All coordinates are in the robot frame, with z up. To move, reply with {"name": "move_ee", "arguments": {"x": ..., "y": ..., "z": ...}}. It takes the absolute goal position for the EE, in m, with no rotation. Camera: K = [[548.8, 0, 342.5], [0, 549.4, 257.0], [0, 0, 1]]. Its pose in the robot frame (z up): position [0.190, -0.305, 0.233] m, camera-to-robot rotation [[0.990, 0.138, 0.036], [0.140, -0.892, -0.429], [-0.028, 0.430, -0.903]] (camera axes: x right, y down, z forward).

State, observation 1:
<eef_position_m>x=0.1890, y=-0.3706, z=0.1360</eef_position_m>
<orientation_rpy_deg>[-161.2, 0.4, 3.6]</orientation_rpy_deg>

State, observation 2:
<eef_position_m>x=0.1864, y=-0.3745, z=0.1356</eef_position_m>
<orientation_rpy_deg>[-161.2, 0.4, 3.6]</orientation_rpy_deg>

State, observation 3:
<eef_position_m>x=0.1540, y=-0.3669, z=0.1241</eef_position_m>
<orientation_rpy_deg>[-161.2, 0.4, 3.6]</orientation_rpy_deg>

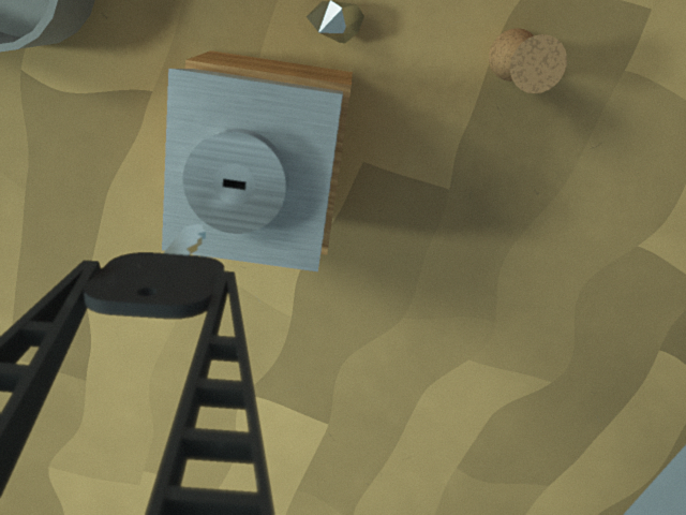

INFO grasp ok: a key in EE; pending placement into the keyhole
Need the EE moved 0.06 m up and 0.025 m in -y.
{"name": "move_ee", "arguments": {"x": 0.1540, "y": -0.3919, "z": 0.1841}}
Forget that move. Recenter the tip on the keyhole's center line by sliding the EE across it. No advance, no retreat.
{"name": "move_ee", "arguments": {"x": 0.1605, "y": -0.3560, "z": 0.1228}}
